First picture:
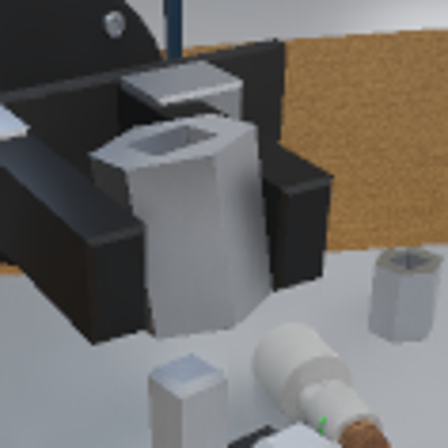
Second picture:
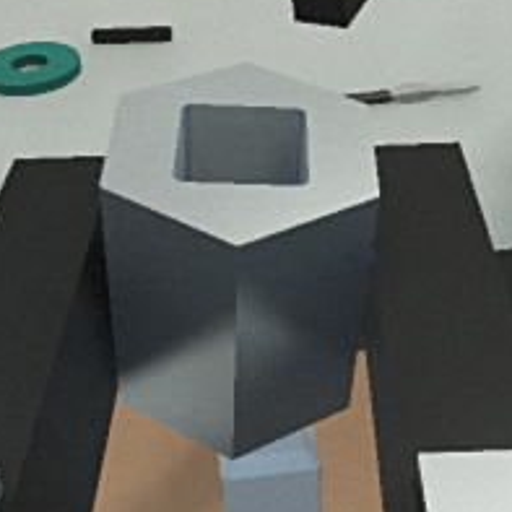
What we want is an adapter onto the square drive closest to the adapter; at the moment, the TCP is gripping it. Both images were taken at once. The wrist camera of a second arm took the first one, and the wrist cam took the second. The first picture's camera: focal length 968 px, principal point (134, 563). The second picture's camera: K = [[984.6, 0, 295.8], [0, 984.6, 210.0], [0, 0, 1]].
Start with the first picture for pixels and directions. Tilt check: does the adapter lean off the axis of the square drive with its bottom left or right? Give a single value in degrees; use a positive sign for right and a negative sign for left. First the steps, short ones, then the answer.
Bottom at (196, 305)
30 mm back along its center line: (173, 152)
If it were straight, that would be at (193, 152)
The difference has a component of 20.5 px left
At about 5.5 px/mm, that's 20.5 / 5.5 = 3.7 mm
Its top leans asin(3.7 / 30) = 7° that way, so its bottom points right
So: 7

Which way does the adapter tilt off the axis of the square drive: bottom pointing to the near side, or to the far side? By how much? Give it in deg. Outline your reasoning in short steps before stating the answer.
Bottom at (196, 305)
30 mm back along its center line: (173, 152)
If it were straight, that would be at (193, 152)
The difference has a component of 2.8 px to the far side
At about 1.89 px/mm, that's 2.8 / 1.89 = 1.5 mm
Its top leans asin(1.5 / 30) = 3° that way, so its bottom points to the near side
So: 3 deg to the near side

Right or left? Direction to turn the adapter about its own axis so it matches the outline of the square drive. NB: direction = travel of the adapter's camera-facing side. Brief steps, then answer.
Across its bottom, its midline runs from (139, 328) to (252, 284)
Matched to the square drive, that would run from (143, 330) to (247, 282)
So it's rolled about 7° left
So: right

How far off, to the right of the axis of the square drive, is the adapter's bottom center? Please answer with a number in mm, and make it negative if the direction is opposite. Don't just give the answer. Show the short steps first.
Bottom at (196, 305), square drive at (187, 368)
Gap along the axis ≈ 13.1 mm
Pushed straight on, it lands at (197, 363)
Its miss has a component of 10.1 px right
Scale that way ≈ 4.77 px/mm
Offset = 10.1 / 4.77 = 2.1 mm
So: 2.1

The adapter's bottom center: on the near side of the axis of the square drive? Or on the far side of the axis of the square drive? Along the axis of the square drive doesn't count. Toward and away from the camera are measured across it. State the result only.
far side

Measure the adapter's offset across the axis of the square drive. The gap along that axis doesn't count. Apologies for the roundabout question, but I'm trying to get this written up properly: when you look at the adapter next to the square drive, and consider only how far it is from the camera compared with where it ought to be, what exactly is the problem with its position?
It's too far from the camera
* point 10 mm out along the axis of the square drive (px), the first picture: (186, 324)
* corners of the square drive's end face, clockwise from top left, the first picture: (152, 366), (192, 350), (223, 369), (182, 386)
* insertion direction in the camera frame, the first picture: [0.06, 0.75, 0.66]
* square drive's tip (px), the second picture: (265, 426)
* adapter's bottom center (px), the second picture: (237, 356)
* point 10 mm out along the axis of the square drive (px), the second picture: (261, 370)
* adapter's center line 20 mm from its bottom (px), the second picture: (240, 233)
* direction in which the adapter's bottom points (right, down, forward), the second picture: [-0.06, 0.76, 0.65]
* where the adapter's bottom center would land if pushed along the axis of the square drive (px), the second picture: (243, 431)

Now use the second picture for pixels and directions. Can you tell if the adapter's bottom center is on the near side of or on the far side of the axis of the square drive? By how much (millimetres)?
0.4 mm to the near side
